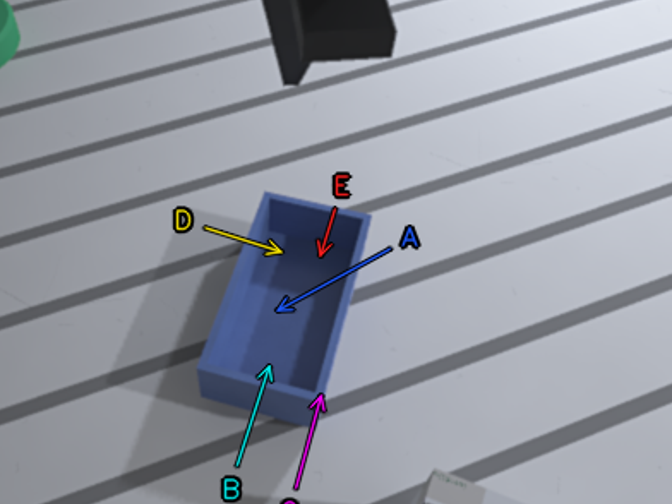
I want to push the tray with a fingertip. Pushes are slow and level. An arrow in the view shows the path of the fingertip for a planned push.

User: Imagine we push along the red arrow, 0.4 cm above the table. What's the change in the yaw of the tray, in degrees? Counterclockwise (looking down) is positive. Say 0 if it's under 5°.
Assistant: 0
